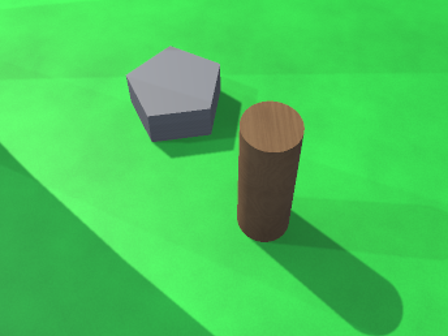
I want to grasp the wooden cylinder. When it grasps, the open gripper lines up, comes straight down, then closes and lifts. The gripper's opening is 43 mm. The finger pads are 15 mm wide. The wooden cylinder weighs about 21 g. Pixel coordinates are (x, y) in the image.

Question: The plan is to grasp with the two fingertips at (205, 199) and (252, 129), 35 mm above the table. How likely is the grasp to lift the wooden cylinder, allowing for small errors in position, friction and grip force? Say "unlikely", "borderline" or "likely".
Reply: borderline
